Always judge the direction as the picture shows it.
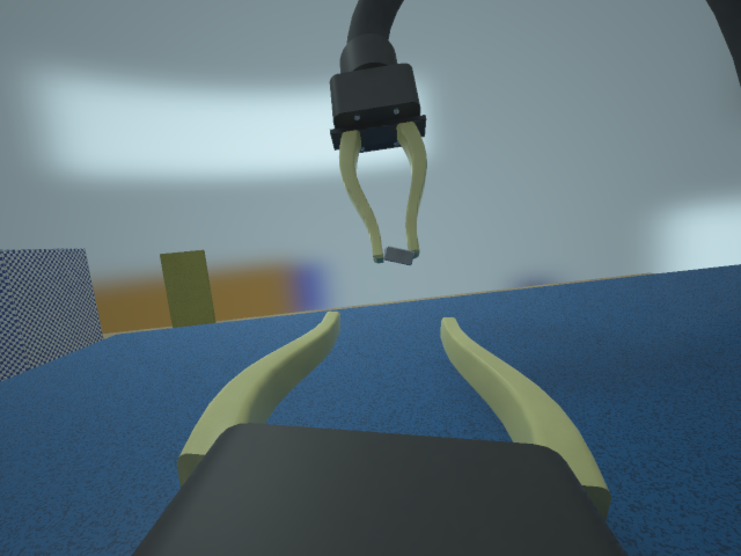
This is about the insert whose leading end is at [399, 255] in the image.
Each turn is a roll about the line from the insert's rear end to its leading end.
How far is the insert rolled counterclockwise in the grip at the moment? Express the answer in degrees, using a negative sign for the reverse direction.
-20
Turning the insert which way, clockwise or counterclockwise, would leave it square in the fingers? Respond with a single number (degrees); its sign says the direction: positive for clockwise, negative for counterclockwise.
-20
